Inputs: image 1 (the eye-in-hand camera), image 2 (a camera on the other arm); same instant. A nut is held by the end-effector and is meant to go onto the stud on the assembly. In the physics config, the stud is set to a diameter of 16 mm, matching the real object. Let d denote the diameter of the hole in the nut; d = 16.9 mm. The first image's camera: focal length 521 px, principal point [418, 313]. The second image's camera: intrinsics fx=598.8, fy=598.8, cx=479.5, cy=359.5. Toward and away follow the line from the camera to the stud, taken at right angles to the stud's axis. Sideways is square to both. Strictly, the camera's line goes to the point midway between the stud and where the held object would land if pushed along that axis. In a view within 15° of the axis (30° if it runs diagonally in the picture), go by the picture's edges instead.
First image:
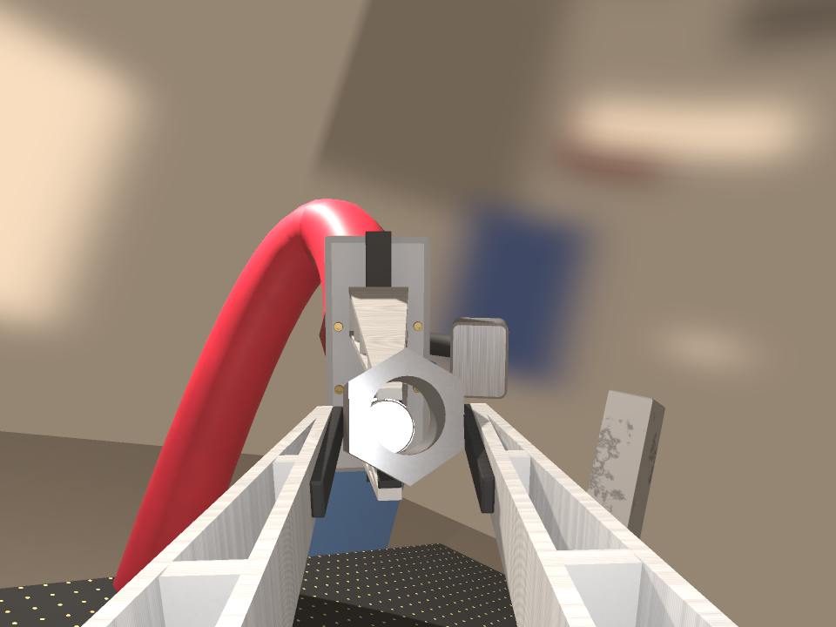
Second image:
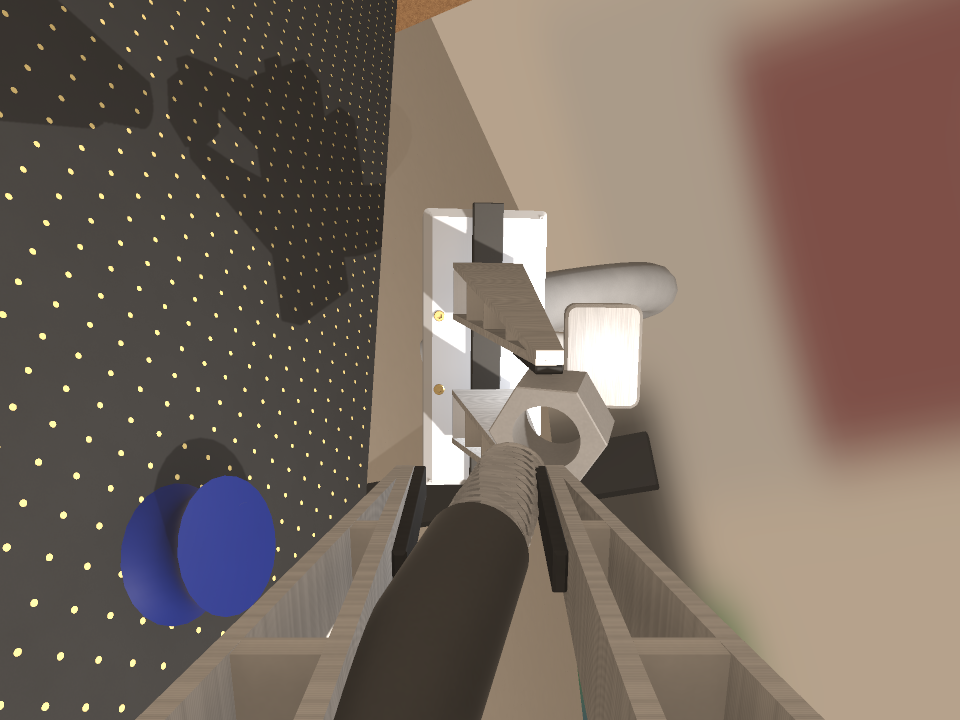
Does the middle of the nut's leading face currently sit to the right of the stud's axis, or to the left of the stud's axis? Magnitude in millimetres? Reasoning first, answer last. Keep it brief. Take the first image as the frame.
Leading end at [396, 416], stud at [386, 427]
Gap along the axis ≈ 20.4 mm
Pushed straight on, it lands at [392, 412]
Its miss has a component of 5.2 px to the right
Scale that way ≈ 3.57 px/mm
Offset = 5.2 / 3.57 = 1.5 mm
Final answer: Right, 1.5 mm
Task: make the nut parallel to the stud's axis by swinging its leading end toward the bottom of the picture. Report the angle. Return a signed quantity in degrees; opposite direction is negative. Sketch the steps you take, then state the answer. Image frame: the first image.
Leading end at [396, 416]
10 mm back along its center line: [404, 415]
If it were straight, that would be at [398, 419]
The difference has a component of 4.1 px toward the top of the picture
At about 4.55 px/mm, that's 4.1 / 4.55 = 0.9 mm
Its back end leans asin(0.9 / 10) = 5° that way, so its leading end points toward the bottom of the picture
Final answer: -5
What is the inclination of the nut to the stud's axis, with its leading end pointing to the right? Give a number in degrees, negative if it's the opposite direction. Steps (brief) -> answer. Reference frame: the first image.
Leading end at [396, 416]
10 mm back along its center line: [404, 415]
If it were straight, that would be at [398, 419]
The difference has a component of 5.9 px to the right
At about 4.47 px/mm, that's 5.9 / 4.47 = 1.3 mm
Its back end leans asin(1.3 / 10) = 7° that way, so its leading end points to the left
Final answer: -7
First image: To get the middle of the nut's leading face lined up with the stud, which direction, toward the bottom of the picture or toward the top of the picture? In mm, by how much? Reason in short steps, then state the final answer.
Leading end at [396, 416], stud at [386, 427]
Gap along the axis ≈ 20.4 mm
Pushed straight on, it lands at [392, 412]
Its miss has a component of 15.5 px toward the top of the picture
Scale that way ≈ 3.64 px/mm
Offset = 15.5 / 3.64 = 4.3 mm
Final answer: Down, 4.3 mm
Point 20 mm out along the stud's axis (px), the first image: [390, 434]
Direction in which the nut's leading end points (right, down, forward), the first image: [-0.23, 0.22, 0.95]
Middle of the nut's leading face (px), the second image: [545, 438]
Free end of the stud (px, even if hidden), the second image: [512, 475]
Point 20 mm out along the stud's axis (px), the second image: [528, 443]
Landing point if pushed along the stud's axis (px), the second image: [532, 470]
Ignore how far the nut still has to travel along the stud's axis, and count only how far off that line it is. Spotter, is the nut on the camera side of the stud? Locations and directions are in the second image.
Yes
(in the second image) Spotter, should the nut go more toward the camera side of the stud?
No
